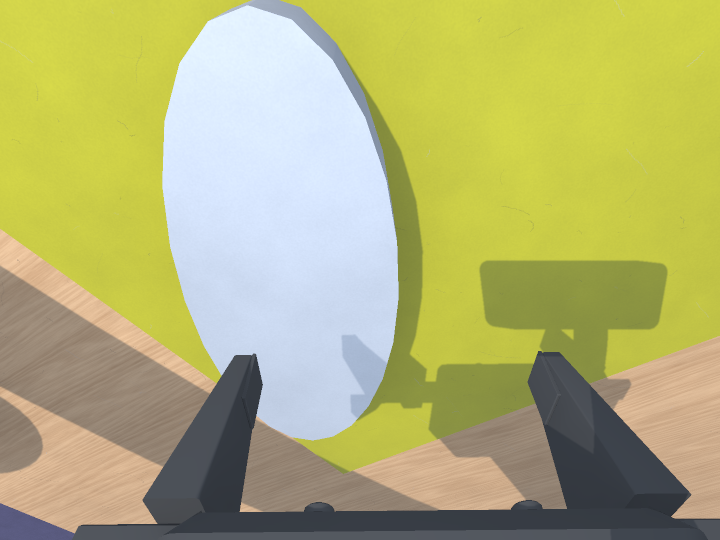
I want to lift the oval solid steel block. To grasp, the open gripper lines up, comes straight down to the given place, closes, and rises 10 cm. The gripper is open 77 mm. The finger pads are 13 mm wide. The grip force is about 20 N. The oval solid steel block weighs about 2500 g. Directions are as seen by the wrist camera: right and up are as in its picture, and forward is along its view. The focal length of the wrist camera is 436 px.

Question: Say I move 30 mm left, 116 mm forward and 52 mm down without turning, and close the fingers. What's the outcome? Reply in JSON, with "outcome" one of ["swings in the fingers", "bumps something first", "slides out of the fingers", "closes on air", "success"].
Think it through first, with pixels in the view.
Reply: Open fingertips: (254, 415) and (394, 414)
Their height above the table: 12 mm
Way in: clear.
The fingers overlap it by 13 mm from their tips.
They meet a corner or a slope.
That's too steep for friction to hold.
Answer: {"outcome": "slides out of the fingers"}
